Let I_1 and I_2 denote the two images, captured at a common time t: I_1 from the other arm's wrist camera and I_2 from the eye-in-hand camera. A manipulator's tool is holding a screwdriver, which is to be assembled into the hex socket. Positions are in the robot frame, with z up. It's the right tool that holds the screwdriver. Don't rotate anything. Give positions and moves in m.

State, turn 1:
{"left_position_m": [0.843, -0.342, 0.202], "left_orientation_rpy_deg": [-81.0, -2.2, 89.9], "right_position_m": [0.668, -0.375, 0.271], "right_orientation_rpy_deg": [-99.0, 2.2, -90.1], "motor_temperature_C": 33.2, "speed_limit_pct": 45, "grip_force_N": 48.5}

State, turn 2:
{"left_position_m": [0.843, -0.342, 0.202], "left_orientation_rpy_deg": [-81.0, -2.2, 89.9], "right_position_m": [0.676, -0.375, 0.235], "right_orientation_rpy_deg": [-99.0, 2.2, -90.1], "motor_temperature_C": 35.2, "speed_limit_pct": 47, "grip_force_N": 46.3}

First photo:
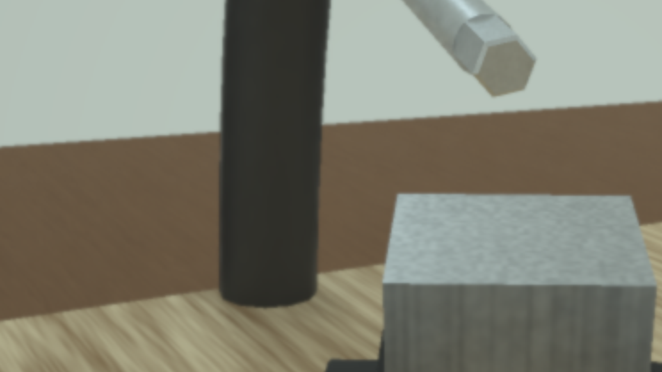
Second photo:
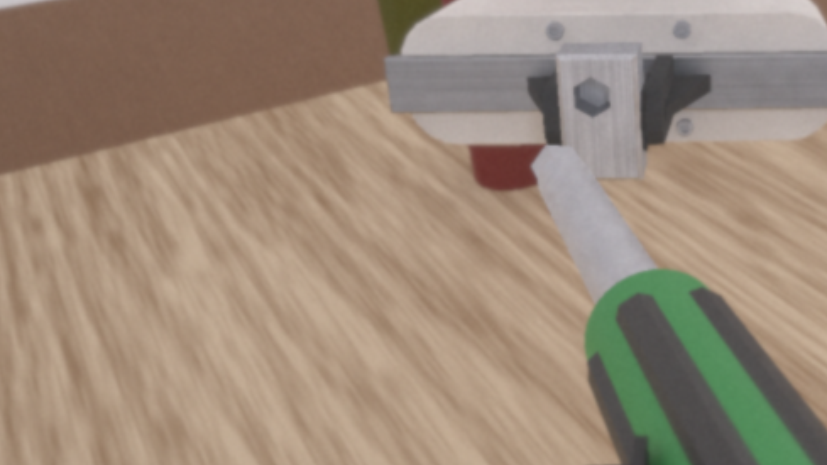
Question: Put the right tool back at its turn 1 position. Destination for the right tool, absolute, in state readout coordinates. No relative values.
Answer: [0.668, -0.375, 0.271]
